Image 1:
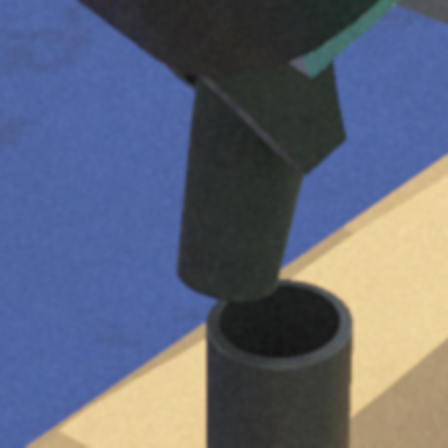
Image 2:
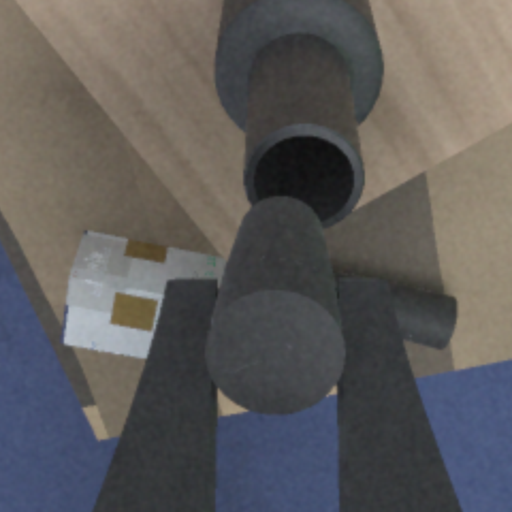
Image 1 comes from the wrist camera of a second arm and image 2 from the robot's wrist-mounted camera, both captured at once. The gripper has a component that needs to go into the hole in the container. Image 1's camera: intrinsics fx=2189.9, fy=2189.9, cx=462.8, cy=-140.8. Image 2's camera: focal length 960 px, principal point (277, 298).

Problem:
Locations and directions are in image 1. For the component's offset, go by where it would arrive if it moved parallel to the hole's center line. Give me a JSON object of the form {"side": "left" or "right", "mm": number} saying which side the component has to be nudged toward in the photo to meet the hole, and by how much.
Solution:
{"side": "right", "mm": 7.1}
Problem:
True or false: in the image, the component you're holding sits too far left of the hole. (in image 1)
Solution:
True
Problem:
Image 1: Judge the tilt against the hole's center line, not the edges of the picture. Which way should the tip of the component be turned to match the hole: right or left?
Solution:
Right
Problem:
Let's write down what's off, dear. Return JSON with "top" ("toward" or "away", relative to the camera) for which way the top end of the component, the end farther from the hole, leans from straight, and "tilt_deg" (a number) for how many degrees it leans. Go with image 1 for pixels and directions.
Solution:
{"top": "away", "tilt_deg": 7}
